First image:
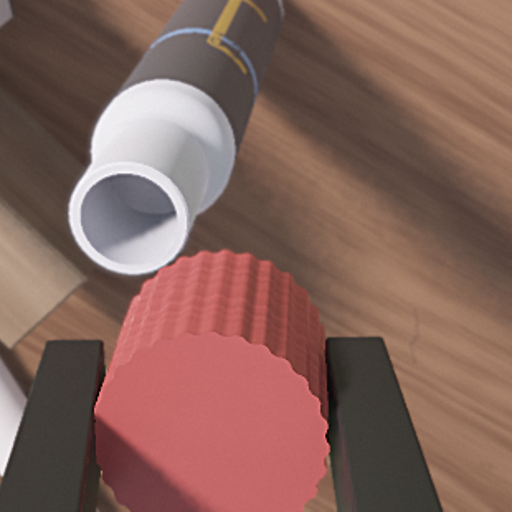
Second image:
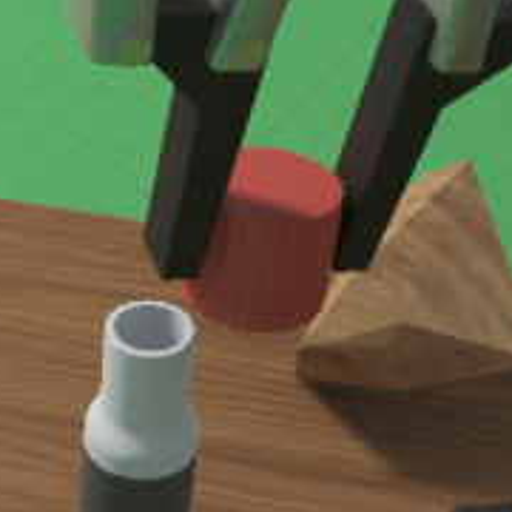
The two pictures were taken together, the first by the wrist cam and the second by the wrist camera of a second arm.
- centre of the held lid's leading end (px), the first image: (224, 345)
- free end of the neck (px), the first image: (128, 219)
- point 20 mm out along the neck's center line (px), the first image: (83, 309)
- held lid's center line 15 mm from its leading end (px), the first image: (212, 424)
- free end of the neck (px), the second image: (150, 327)
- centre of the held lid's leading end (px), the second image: (253, 292)
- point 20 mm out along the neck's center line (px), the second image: (159, 216)
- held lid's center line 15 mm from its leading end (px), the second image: (267, 200)
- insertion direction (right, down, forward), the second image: [0.04, 0.84, 0.54]
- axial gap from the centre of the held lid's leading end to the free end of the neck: 10.5 mm
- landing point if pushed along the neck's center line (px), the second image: (245, 349)
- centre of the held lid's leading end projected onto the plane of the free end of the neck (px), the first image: (236, 296)

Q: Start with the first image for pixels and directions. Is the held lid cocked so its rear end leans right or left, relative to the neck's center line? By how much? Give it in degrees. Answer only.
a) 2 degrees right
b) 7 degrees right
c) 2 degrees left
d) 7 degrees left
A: a

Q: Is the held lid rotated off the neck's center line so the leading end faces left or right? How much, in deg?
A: left, 2 degrees

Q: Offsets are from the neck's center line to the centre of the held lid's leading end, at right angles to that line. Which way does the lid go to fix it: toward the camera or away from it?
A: Toward the camera, 4.0 mm.

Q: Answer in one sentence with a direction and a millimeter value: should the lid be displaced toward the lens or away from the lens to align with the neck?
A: It should be displaced 4.0 mm toward the lens.

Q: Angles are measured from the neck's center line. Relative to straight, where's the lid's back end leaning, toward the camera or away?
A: It's leaning toward the camera.

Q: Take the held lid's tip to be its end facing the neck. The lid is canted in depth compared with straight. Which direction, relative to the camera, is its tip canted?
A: Away from the camera

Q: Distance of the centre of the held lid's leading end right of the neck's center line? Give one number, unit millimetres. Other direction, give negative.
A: 14.0

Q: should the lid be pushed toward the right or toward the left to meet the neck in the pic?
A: toward the left

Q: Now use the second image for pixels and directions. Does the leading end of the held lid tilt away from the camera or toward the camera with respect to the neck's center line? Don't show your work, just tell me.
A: toward

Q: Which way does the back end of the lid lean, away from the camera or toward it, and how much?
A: Away from the camera, 5 degrees.
